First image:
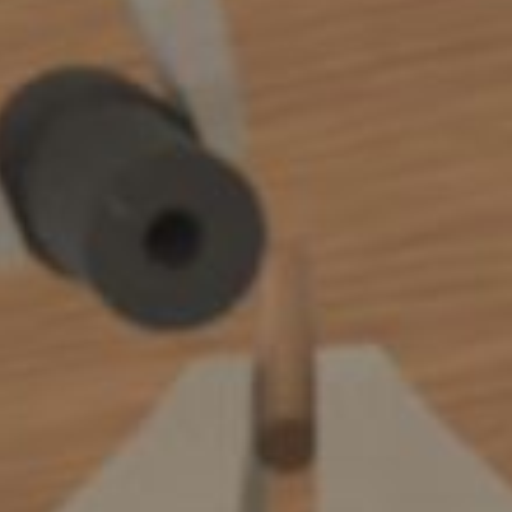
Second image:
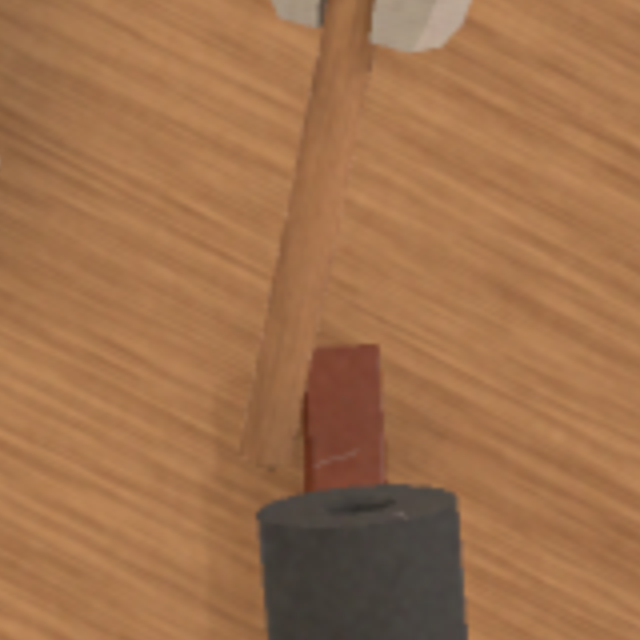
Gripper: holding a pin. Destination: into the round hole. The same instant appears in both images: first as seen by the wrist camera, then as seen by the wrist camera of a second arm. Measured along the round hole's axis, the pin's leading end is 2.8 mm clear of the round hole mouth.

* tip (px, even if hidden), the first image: [292, 271]
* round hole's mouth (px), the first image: [176, 240]
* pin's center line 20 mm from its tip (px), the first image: [290, 330]
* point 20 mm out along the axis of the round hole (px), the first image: [250, 299]
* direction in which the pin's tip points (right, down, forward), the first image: [-0.01, -0.10, 0.99]
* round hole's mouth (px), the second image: [357, 505]
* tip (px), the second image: [262, 461]
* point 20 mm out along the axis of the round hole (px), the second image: [335, 235]
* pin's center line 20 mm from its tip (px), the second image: [314, 209]
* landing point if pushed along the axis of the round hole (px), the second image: [265, 497]
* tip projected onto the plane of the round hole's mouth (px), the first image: [281, 264]

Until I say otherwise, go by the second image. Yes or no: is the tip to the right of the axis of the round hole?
no

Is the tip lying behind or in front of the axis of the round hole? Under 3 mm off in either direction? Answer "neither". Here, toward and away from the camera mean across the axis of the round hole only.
behind

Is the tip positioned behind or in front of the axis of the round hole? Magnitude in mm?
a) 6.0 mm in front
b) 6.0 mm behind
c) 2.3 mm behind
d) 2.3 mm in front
b

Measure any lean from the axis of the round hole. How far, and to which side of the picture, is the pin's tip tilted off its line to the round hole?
16° to the left

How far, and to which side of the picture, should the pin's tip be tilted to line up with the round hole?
16° to the right

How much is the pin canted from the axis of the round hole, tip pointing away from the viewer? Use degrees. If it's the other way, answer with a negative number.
9

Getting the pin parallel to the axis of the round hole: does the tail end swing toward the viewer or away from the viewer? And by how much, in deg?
9° away

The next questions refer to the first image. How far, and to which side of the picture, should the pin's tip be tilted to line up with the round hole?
18° to the left

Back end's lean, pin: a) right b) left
b
